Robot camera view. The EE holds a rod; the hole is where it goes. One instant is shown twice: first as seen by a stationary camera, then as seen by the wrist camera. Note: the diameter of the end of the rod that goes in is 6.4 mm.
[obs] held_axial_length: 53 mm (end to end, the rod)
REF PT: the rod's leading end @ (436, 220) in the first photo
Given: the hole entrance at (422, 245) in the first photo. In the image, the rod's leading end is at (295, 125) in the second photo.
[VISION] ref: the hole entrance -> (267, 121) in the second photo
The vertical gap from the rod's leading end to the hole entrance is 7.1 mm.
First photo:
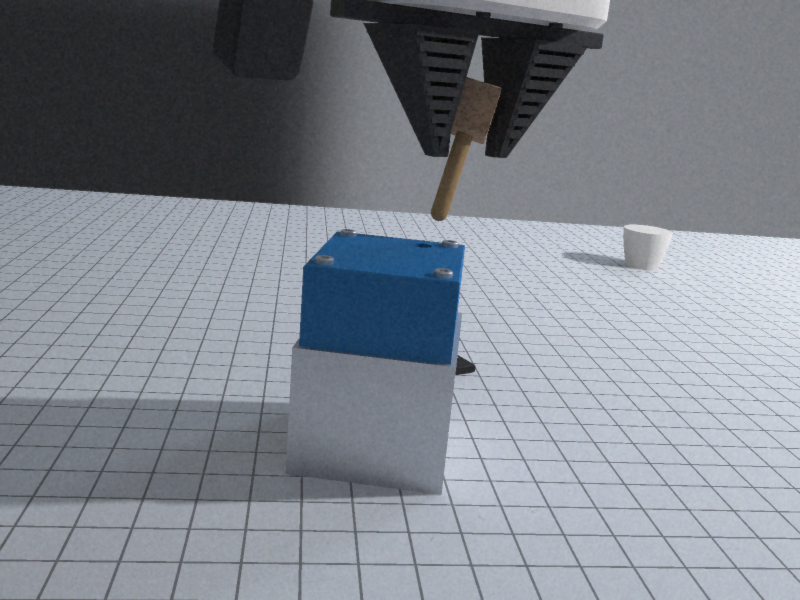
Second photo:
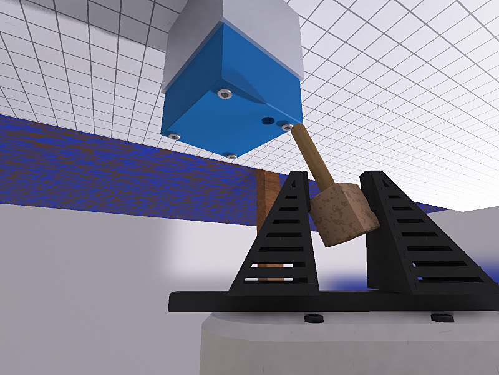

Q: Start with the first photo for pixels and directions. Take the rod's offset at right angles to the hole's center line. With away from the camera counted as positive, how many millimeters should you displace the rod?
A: -13.1 mm
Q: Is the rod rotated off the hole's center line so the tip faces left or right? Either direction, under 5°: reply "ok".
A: Left
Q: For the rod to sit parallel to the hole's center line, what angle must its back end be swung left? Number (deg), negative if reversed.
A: +12
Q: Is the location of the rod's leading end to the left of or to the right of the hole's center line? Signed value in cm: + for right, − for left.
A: +0.42
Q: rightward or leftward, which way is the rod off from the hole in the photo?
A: rightward
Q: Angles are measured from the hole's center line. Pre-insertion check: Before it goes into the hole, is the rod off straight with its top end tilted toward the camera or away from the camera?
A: Its top end is tilted 16° away from the camera.
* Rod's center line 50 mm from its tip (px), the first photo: (478, 93)
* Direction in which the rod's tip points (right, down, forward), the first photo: [-0.31, 0.95, 0.01]
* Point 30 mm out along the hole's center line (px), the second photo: (269, 180)
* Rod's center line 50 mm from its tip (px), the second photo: (350, 230)
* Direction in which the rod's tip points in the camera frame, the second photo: [-0.34, -0.87, 0.37]
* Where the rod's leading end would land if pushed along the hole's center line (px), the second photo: (294, 111)
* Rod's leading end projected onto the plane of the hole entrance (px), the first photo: (434, 239)
